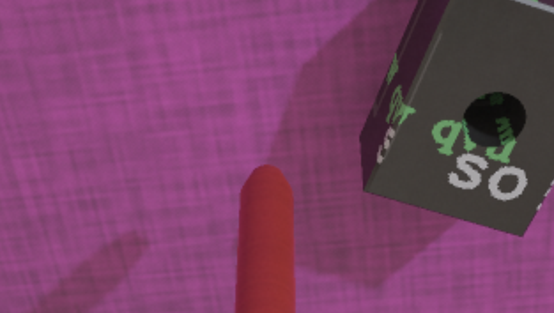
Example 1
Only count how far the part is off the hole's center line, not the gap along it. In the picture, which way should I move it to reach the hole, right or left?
right
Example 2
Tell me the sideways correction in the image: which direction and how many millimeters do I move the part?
Right, 34 mm
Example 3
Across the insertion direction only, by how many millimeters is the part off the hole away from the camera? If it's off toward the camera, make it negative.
+5 mm
